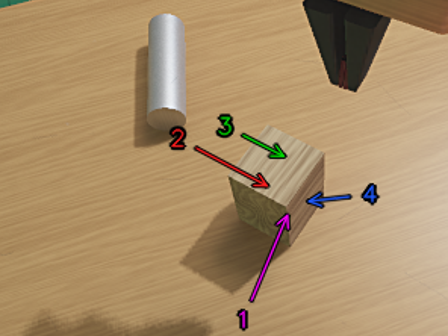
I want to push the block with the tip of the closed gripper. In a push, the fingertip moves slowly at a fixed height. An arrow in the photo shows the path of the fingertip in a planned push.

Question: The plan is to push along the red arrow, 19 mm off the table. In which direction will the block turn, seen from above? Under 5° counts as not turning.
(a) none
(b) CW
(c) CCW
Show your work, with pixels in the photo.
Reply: The push goes from (196, 148) to (266, 185).
In the photo, it goes mostly right.
The center of mass is at (279, 187). Projected to the push's height, it's at (280, 193).
The push's line passes through the center of mass.
Pushing right, through the center of mass, slides it with almost no turn.
Answer: a
